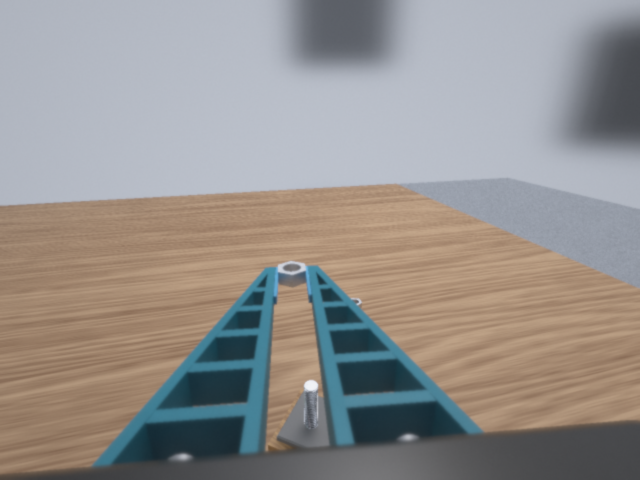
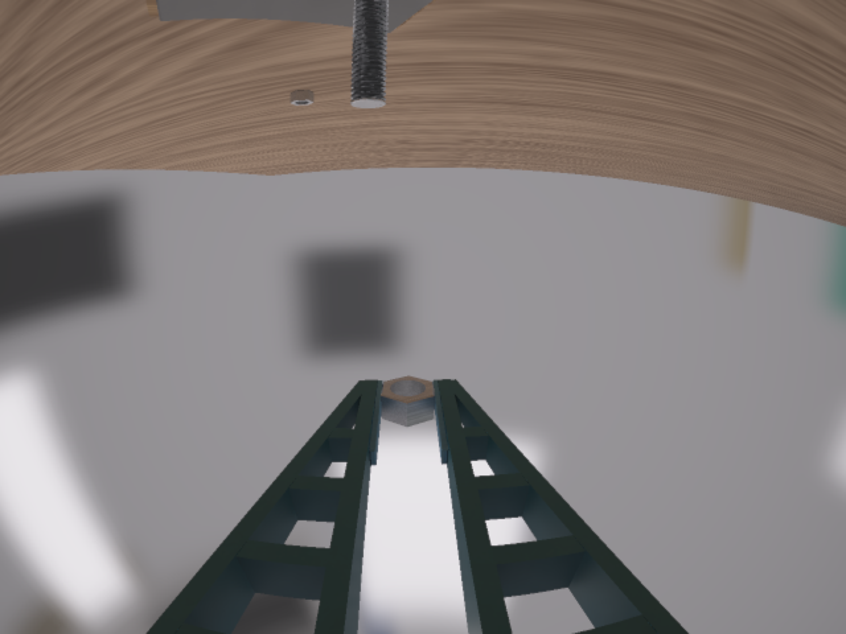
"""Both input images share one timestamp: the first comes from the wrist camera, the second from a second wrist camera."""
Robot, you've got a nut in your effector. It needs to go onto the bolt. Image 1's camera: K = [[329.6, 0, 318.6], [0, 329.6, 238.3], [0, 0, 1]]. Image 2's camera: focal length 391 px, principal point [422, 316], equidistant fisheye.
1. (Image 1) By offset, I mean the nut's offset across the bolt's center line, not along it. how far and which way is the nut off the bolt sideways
8.5 mm left
